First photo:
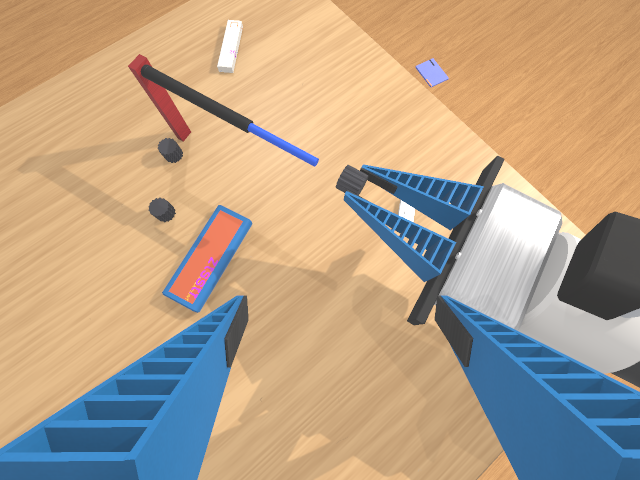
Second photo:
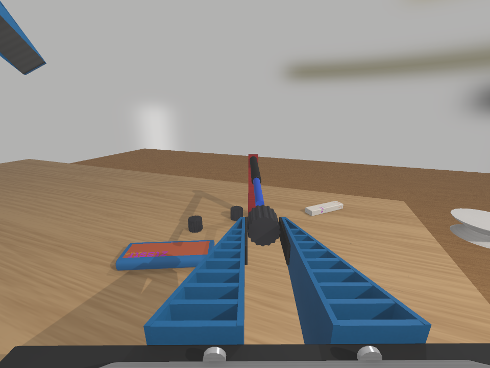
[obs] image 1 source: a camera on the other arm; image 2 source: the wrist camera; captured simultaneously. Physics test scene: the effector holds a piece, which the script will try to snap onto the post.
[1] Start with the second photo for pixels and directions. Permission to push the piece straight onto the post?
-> Yes. It's lined up and straight, so slide it straight on.
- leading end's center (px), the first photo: [342, 176]
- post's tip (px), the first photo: [316, 162]
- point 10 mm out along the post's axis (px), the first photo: [328, 169]
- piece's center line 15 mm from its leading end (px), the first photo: [360, 186]
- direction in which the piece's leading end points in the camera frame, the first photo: [-0.86, -0.49, 0.13]
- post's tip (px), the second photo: [260, 204]
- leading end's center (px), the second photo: [262, 218]
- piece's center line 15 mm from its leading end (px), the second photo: [263, 230]
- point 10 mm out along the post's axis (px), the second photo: [260, 210]
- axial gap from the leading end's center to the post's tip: 21.5 mm
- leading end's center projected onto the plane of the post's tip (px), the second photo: [260, 204]
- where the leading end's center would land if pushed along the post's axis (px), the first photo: [316, 162]
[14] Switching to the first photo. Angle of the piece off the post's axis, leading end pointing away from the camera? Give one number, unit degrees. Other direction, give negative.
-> 0
